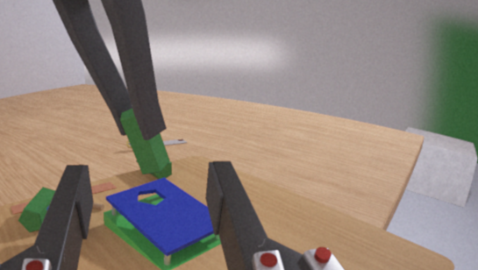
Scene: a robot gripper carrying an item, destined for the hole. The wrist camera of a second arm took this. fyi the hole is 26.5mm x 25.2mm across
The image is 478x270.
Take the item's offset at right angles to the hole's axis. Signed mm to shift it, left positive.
2.3 mm

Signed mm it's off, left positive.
-2.3 mm

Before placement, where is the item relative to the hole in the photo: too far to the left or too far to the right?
It's too far to the right.

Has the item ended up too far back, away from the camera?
No

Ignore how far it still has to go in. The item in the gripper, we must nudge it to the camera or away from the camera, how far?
Away from the camera, 3.9 mm.

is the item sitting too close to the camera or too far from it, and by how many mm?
too close to the camera, 3.9 mm

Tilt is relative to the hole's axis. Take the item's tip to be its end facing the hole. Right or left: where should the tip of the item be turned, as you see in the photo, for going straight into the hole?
left

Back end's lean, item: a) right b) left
b
